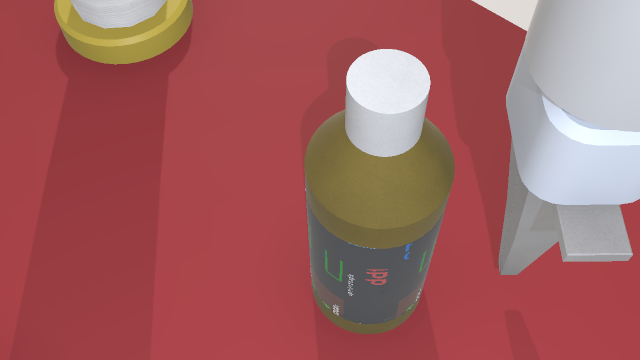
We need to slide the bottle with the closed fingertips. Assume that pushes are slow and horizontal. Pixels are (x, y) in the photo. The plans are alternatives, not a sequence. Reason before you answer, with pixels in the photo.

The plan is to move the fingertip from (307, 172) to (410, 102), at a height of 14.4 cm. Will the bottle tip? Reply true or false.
Center of mass: (373, 219)
The push is 14.4 cm up, and the edge of the base is 3.0 cm past the center of mass.
Tipping takes table friction over about 0.2, and most tables have more.
Answer: true

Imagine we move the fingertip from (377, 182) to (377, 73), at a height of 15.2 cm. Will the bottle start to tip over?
Center of mass: (373, 219)
The push is 15.2 cm up, and the edge of the base is 3.0 cm past the center of mass.
Tipping takes table friction over about 0.2, and most tables have more.
Answer: Yes.
